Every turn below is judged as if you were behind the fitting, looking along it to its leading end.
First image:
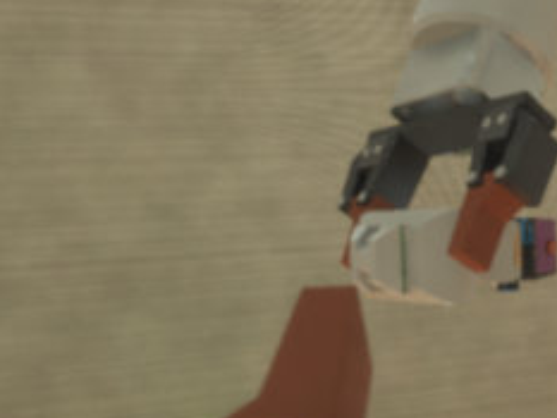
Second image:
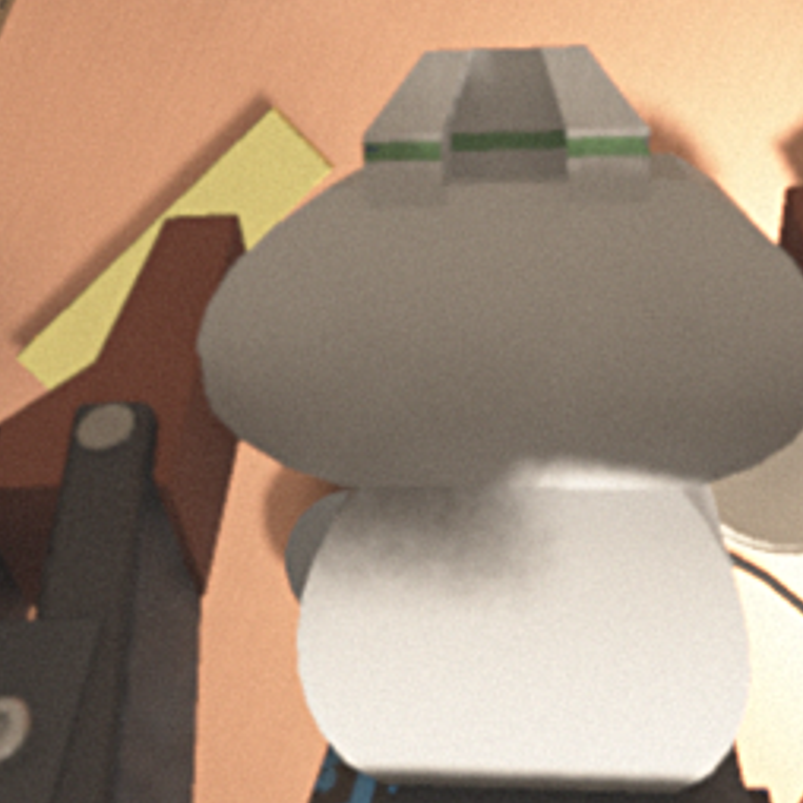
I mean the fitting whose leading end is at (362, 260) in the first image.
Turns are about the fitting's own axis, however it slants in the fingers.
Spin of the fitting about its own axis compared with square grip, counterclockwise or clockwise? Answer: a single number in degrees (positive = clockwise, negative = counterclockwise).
-4
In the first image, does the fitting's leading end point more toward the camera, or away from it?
Toward
